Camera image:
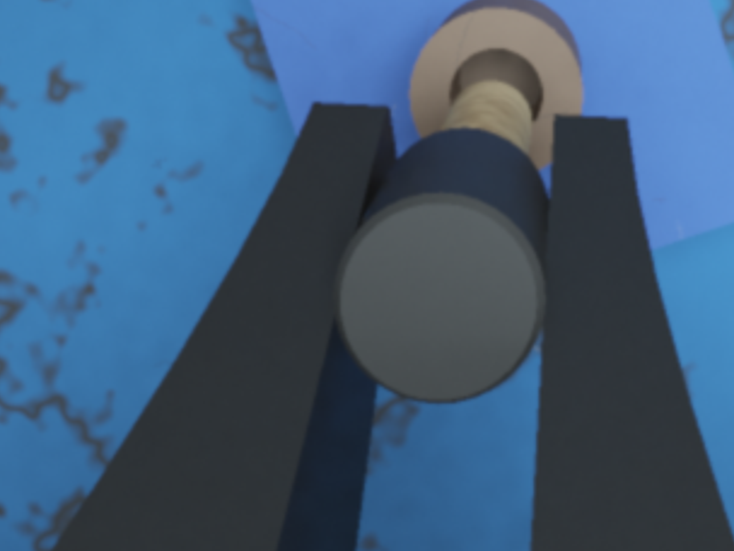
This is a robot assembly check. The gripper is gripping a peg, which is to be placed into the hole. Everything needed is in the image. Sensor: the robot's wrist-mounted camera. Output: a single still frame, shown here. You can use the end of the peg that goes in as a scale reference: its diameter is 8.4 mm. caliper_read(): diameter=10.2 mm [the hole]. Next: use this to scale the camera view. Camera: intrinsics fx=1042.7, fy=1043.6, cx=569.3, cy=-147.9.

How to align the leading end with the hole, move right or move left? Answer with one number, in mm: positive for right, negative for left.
0.0

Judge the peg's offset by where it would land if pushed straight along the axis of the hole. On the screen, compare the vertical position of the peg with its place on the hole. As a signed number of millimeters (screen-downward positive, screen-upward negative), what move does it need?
-0.8 mm
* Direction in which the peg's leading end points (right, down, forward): [0.00, 0.00, 1.00]
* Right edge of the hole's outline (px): (543, 95)
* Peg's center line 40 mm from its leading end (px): (442, 286)
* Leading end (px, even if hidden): (490, 120)
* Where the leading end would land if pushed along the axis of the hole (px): (496, 102)
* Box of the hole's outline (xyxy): [449, 48, 543, 141]
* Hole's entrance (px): (496, 95)
